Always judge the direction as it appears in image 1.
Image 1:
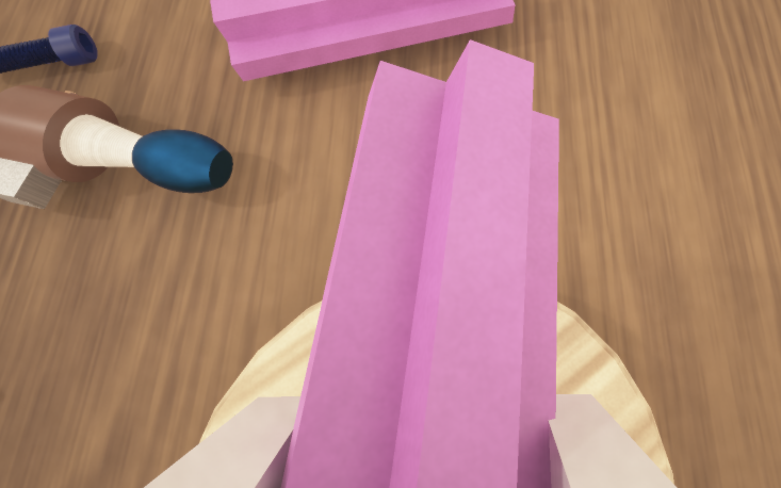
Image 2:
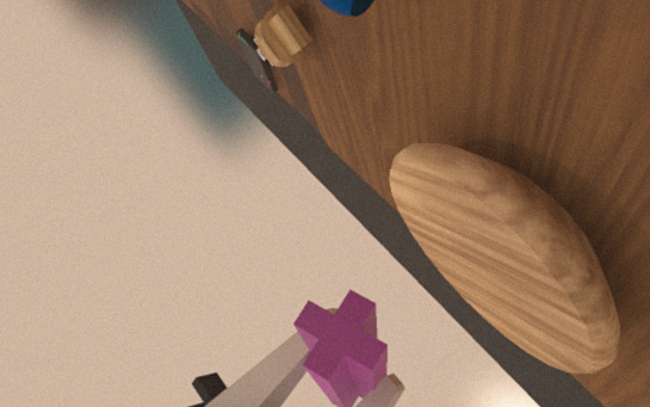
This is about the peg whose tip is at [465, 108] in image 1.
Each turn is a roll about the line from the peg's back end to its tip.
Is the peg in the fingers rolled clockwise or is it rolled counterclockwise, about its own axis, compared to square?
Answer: Clockwise
